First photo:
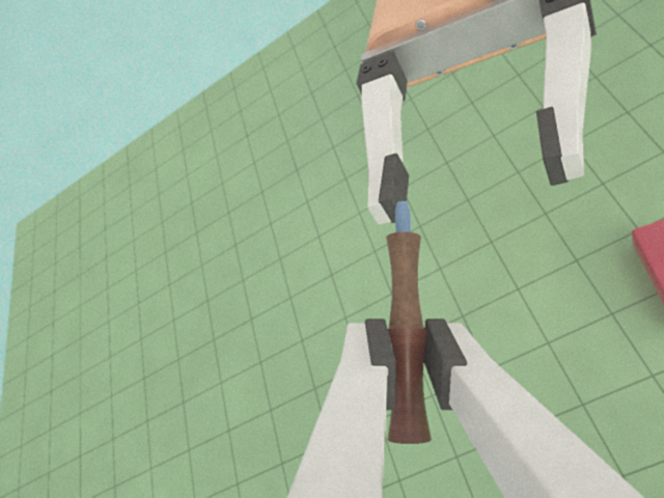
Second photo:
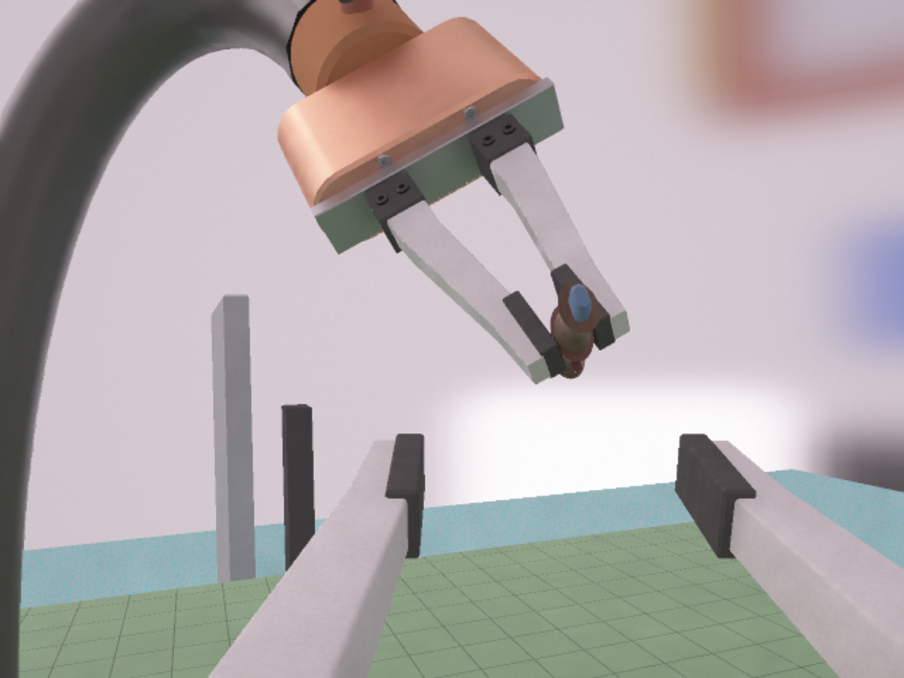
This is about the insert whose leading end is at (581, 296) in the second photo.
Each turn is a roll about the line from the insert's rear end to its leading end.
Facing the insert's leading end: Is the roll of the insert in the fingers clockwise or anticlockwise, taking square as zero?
Clockwise
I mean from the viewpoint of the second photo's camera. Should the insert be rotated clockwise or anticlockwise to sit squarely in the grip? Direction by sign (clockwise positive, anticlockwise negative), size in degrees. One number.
-13
